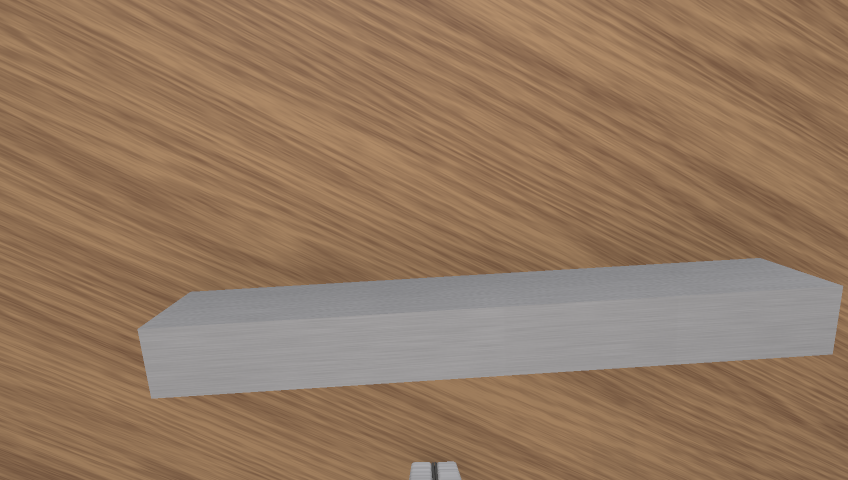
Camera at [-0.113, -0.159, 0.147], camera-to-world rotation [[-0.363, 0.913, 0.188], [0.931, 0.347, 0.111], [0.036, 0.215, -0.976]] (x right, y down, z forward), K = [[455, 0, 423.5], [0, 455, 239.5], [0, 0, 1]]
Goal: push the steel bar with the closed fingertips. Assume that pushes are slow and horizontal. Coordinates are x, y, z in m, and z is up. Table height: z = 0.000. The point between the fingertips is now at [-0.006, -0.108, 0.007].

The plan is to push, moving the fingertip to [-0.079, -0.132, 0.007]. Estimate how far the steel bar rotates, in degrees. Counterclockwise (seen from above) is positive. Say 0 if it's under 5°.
-17
